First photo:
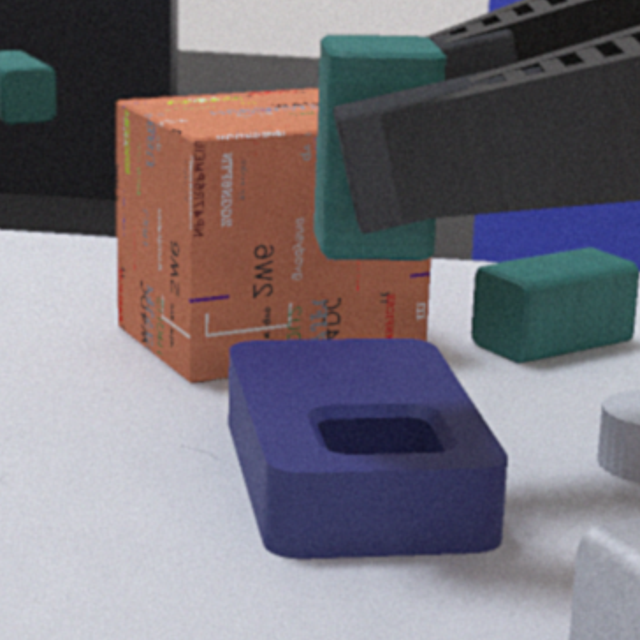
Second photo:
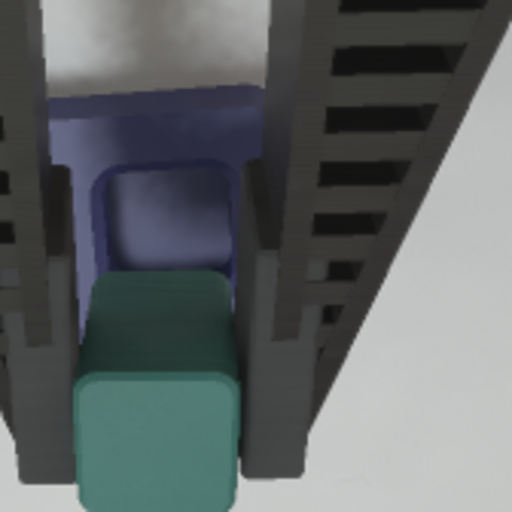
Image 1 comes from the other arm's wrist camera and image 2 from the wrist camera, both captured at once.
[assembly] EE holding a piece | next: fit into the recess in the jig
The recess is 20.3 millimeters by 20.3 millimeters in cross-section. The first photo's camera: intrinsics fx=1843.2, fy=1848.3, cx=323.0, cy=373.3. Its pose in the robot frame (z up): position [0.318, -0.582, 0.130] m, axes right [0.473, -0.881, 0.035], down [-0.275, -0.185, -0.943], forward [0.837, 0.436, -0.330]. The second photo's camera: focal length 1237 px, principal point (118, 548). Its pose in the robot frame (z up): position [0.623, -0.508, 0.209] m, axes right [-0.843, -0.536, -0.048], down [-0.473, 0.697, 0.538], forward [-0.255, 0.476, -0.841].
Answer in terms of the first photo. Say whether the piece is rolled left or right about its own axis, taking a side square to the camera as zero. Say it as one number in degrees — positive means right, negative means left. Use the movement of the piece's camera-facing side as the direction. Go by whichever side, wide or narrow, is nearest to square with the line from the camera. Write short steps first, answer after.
Across its tip, its midline runs from (321, 245) to (423, 246)
Square to the camera, that would run from (321, 244) to (424, 248)
So it's rolled about 8° right
Answer: 8
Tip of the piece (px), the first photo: (372, 246)
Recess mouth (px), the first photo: (381, 428)
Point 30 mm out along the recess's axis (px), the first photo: (389, 262)
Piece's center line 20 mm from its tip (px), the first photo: (378, 129)
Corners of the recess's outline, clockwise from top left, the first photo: (315, 409), (426, 406), (450, 448), (332, 451)
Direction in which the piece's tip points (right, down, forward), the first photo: [-0.03, 0.94, 0.33]
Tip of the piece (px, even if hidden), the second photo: (161, 334)
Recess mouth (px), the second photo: (168, 237)
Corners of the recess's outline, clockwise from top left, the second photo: (99, 178), (230, 169), (234, 294), (110, 301)
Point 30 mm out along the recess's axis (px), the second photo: (165, 307)
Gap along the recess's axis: 32.6 mm
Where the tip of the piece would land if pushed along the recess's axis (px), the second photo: (165, 254)
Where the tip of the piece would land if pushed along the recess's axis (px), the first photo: (364, 427)
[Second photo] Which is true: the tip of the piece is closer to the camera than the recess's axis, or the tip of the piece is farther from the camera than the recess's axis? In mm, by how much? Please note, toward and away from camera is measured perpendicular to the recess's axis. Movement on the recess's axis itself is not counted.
2.8 mm farther
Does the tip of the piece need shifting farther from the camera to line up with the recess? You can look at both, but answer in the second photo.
No
